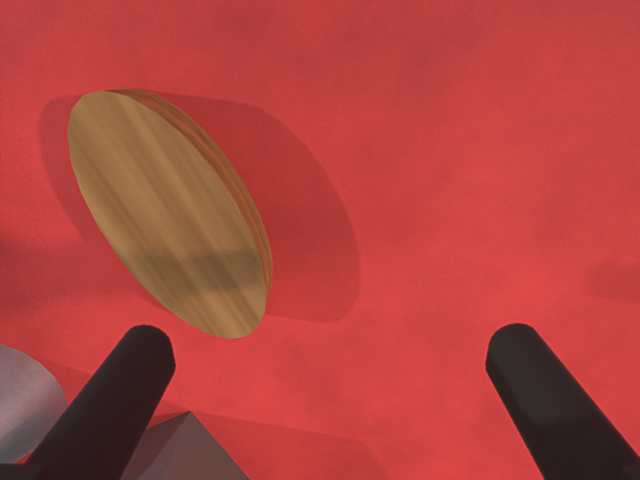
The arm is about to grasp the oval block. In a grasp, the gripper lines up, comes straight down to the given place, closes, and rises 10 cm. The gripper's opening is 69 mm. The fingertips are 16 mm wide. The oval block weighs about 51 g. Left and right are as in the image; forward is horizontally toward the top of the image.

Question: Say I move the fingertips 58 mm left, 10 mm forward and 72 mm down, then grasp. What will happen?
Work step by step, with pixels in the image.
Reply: Open fingertips: [86, 208] and [266, 206]
Their height above the table: 10 mm
Way in: clear.
The fingers overlap it by 11 mm from their tips.
Width at the pads: 55 mm
Once gripped, the pads press on it about 15° from head-on.
Weight: about 51 g
Center of mass: [184, 220], 5 mm horizontally from the middle of where it's gripped
The pads can hold that.
Answer: It's held firmly, and lifts cleanly.

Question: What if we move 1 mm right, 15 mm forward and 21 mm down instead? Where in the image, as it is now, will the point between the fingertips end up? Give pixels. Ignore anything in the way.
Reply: [331, 254]

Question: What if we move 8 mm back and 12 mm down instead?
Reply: [327, 346]

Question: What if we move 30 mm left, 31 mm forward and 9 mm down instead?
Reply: [188, 205]

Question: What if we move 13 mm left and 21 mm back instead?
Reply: [276, 422]
